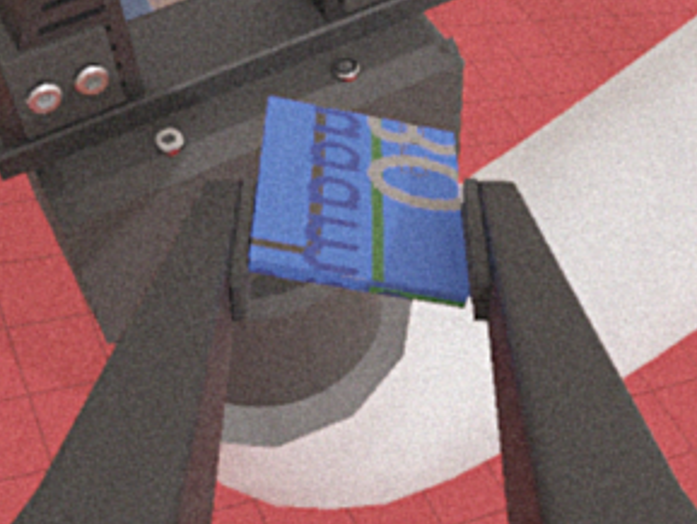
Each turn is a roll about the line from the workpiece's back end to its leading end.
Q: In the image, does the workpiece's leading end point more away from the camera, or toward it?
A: away
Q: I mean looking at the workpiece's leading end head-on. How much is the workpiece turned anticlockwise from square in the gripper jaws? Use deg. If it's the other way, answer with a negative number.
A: 13
